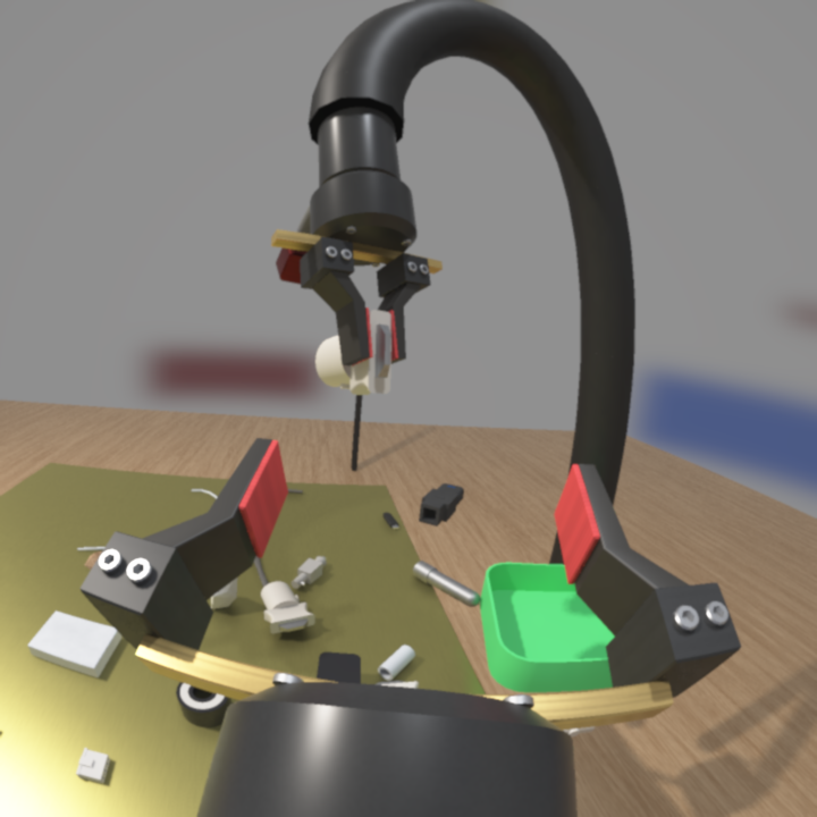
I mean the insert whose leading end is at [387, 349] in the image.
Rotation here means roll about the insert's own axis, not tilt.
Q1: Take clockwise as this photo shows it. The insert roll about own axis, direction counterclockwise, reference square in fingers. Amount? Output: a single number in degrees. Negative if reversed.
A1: -4
